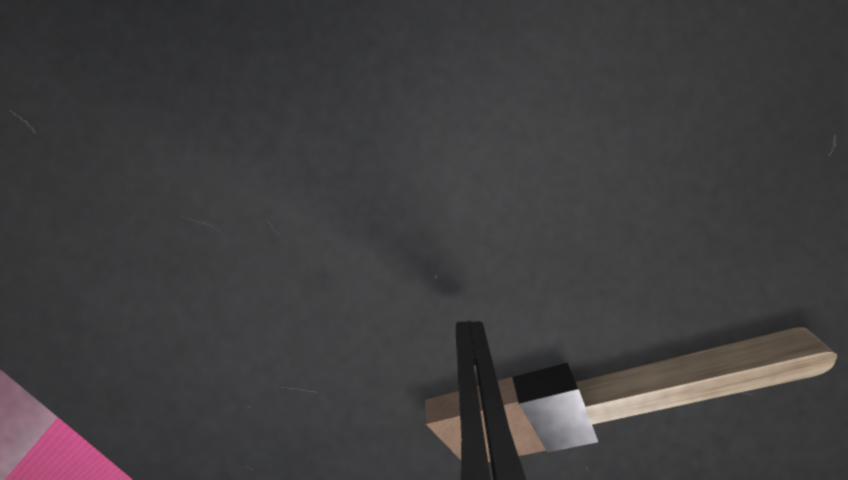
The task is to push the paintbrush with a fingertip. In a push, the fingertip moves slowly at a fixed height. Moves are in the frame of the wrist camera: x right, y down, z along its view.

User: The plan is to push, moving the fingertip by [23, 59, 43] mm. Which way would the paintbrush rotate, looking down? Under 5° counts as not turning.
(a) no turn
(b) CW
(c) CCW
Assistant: c

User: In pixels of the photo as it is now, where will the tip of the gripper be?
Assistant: [502, 422]

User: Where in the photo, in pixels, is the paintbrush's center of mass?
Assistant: [571, 406]

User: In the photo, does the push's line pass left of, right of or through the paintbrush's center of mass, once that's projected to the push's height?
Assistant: Left of it
